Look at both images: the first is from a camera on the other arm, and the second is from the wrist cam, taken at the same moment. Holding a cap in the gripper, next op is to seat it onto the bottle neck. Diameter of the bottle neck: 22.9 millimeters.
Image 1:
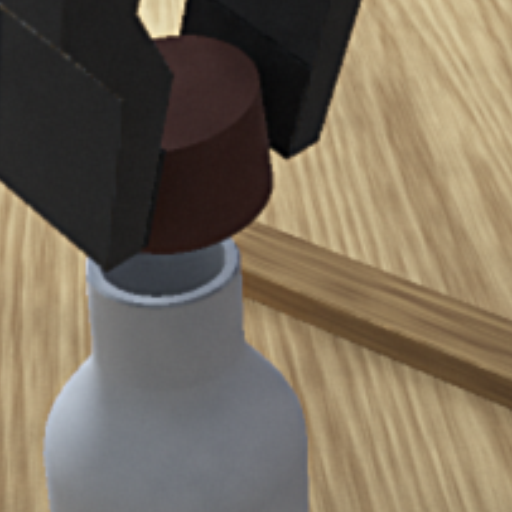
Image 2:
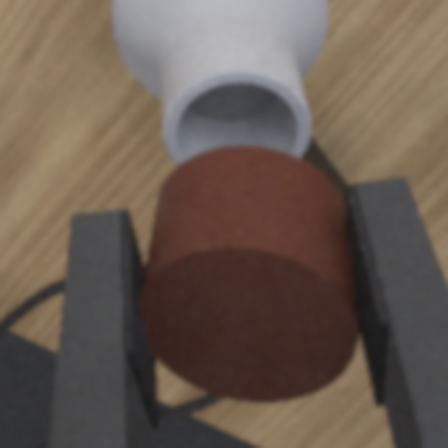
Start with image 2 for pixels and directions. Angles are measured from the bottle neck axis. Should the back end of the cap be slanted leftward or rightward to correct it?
It should be slanted rightward.
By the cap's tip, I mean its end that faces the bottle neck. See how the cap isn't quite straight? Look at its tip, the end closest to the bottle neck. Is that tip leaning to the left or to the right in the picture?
Right
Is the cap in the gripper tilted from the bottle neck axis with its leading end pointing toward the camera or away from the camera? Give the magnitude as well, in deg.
toward, 1°
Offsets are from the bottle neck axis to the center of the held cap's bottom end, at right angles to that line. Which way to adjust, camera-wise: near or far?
Near.
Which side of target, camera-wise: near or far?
Far.
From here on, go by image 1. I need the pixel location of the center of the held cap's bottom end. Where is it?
x=179, y=191
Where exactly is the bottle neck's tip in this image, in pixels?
x=162, y=259
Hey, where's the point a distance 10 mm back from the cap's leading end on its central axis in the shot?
x=168, y=135
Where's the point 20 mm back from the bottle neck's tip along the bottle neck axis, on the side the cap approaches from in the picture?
x=154, y=141
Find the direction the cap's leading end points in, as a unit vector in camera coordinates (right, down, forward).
[0.13, 0.84, 0.52]
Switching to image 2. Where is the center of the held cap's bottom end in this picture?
x=250, y=218
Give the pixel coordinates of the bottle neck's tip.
x=237, y=132
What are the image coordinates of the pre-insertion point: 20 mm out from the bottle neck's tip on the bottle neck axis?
x=252, y=232
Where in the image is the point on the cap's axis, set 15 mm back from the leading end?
x=246, y=310
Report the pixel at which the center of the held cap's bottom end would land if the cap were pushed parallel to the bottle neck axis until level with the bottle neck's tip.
x=241, y=154
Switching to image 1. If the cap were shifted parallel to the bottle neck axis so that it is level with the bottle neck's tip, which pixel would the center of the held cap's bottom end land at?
x=184, y=269
